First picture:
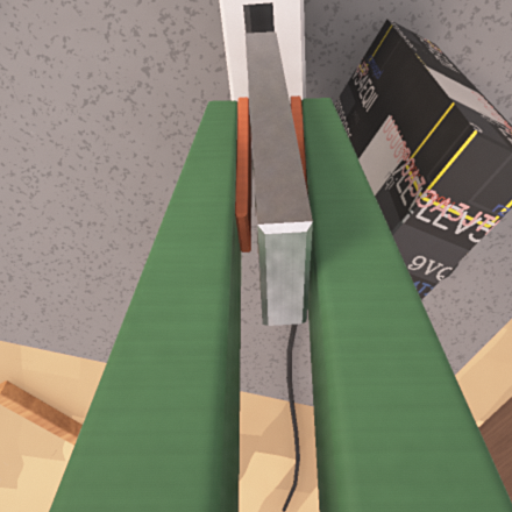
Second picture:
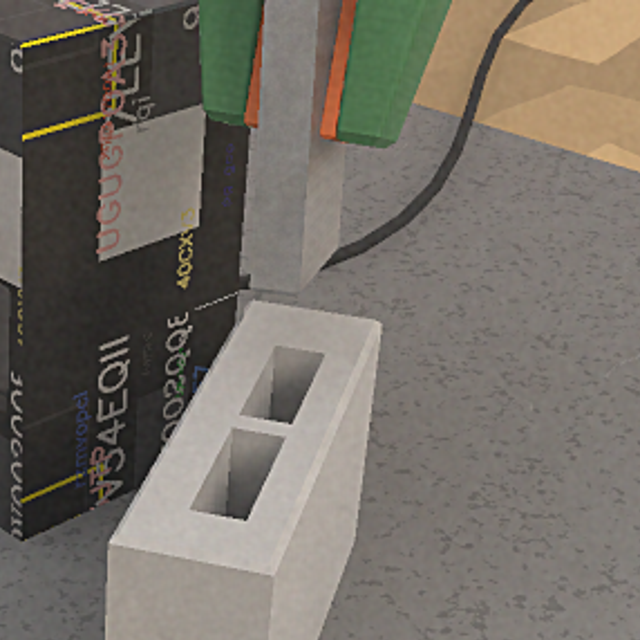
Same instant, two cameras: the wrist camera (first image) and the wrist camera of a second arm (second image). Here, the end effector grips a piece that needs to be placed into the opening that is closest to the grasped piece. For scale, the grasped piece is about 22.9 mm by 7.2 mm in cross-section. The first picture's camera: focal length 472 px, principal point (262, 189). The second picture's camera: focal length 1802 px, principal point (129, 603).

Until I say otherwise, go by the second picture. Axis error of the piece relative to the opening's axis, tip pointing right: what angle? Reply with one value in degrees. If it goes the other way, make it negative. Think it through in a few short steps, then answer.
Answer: Tip at (295, 272)
30 mm back along its center line: (308, 61)
If it were straight, that would be at (314, 68)
The difference has a component of 6.5 px left
At about 7.33 px/mm, that's 6.5 / 7.33 = 0.9 mm
Its back end leans asin(0.9 / 30) = 2° that way, so its tip points right
Answer: 2
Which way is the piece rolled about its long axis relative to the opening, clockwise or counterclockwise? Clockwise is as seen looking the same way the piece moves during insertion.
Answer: Clockwise
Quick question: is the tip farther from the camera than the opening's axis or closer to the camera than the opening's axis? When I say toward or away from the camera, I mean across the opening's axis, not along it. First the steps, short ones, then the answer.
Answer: The second picture: tip at (295, 272), opening at (283, 383)
The first picture: tip at (261, 75), opening at (261, 48)
Let g be the gap along the axis, d the offset away from the second picture's camera, and s the offset to the right in the second picture
s ≈ 0.1 mm
In the second picture it looks 16.0 mm out along the axis: 0.89 g + 0.47 d = 16.0
In the first picture it looks 6.7 mm out along the axis: 0.31 g + 0.92 d + 0.26 s = 6.7
Solving: g = 17.2 mm, d = 1.5 mm
Answer: Farther
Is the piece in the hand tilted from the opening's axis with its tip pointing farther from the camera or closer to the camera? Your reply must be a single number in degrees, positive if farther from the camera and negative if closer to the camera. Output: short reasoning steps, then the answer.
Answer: If it were straight, the piece would be seen about 66° from end-on
It's seen about 72° from end-on
Its back end leans 72 - 66 = 6° farther from the camera, so its tip points closer to the camera
Answer: -6
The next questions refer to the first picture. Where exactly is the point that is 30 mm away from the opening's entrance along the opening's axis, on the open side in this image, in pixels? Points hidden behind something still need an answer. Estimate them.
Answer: (260, 91)
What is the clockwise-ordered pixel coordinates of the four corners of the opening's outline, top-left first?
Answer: (242, 4), (272, 2), (278, 87), (250, 89)
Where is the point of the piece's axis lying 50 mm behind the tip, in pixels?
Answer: (277, 214)
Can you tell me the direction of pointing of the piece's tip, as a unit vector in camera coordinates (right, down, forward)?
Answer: [-0.05, -0.65, 0.76]
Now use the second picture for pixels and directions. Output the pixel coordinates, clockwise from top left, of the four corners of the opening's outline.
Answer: (275, 345), (325, 353), (292, 424), (238, 414)
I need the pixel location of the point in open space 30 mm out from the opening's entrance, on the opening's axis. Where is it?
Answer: (301, 193)
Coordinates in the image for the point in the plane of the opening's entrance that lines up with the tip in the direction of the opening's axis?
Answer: (284, 379)
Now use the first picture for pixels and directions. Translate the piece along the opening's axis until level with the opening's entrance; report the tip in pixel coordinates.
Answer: (262, 52)
